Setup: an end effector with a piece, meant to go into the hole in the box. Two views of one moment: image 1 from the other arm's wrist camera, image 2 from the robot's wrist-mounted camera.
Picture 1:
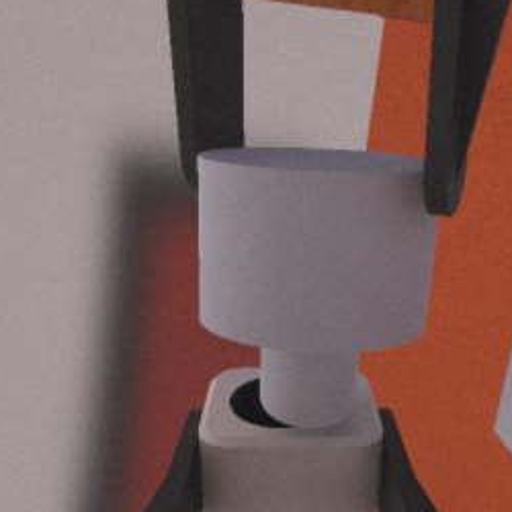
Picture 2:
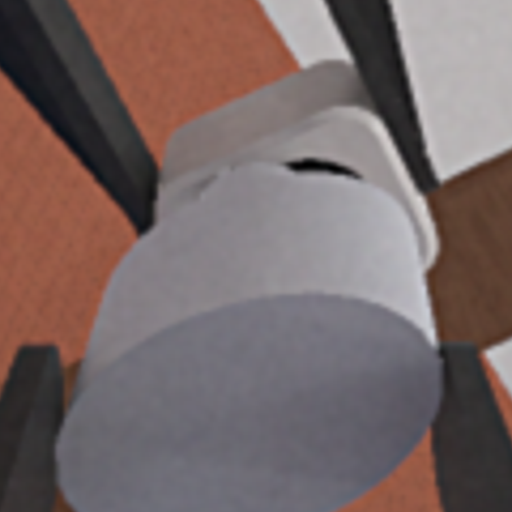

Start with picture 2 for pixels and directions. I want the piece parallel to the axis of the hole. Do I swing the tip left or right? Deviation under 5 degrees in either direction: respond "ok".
ok
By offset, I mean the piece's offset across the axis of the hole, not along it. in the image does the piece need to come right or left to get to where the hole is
right
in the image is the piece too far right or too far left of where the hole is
too far left
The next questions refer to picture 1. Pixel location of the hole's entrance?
(279, 399)
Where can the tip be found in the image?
(307, 401)
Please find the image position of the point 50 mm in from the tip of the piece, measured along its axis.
(317, 223)
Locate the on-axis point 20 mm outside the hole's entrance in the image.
(278, 335)
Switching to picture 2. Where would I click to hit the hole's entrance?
(310, 225)
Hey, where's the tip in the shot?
(260, 222)
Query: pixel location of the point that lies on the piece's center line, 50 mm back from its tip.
(250, 363)
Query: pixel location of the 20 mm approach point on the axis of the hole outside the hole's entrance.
(316, 274)
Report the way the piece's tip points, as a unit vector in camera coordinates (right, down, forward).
[0.04, -0.29, 0.96]
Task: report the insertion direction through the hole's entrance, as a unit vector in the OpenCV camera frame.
[-0.01, -0.29, 0.96]
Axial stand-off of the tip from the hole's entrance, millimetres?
3.3 mm
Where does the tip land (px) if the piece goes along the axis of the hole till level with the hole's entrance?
(260, 214)
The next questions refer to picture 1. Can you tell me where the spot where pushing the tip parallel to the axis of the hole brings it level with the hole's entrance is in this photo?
(307, 412)
